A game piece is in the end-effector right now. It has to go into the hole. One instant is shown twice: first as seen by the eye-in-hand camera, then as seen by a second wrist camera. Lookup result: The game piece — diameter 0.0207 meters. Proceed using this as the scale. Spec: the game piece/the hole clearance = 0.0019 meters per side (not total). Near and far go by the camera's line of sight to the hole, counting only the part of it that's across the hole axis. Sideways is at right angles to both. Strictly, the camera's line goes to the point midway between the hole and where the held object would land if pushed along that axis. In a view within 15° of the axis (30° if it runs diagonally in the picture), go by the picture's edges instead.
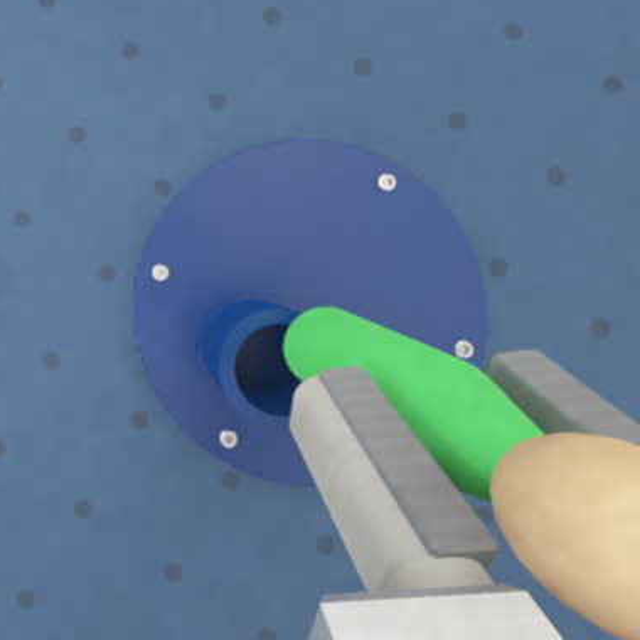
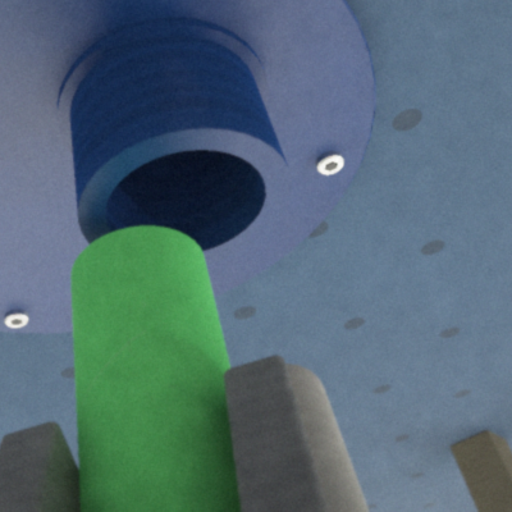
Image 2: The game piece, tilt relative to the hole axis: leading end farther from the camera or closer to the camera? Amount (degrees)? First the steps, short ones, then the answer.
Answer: Leading end at (138, 270)
30 mm back along its center line: (165, 464)
If it were straight, that would be at (169, 473)
The difference has a component of 8.4 px closer to the camera
At about 3.04 px/mm, that's 8.4 / 3.04 = 2.8 mm
Its tail end leans asin(2.8 / 30) = 5° that way, so its leading end points farther from the camera
So: Farther, 5°

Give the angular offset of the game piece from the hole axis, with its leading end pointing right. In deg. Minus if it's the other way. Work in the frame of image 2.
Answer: 0

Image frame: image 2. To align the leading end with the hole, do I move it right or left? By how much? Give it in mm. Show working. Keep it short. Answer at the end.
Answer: Leading end at (138, 270), hole at (186, 207)
Gap along the axis ≈ 4.2 mm
Pushed straight in, it lands at (135, 248)
Its miss has a component of 58.1 px left
Scale that way ≈ 6.48 px/mm
Offset = 58.1 / 6.48 = 9.0 mm
So: Right, 9.0 mm

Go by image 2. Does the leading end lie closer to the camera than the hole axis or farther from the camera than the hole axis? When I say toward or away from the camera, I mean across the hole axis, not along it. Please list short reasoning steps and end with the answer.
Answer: Image 2: leading end at (138, 270), hole at (186, 207)
Image 1: leading end at (324, 346), hole at (280, 369)
Let g be the gap along the axis, d the offset away from image 2's camera, and s the offset to the right in image 2
s ≈ -9.0 mm
In image 2 it looks 7.8 mm out along the axis: 0.78 g + 0.62 d + 0.03 s = 7.8
In image 1 it looks 4.7 mm out along the axis: 0.44 g - 0.49 d - 0.75 s = 4.7
Solving: g = 4.1 mm, d = 7.9 mm
So: Farther

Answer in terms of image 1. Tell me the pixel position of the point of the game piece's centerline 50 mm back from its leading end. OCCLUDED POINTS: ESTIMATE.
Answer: (530, 477)

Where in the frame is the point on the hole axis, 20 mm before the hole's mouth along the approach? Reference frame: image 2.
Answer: (213, 325)

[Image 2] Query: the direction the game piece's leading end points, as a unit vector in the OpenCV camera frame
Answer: [-0.14, -0.62, 0.77]

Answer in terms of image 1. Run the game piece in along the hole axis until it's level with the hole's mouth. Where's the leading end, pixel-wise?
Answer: (316, 342)
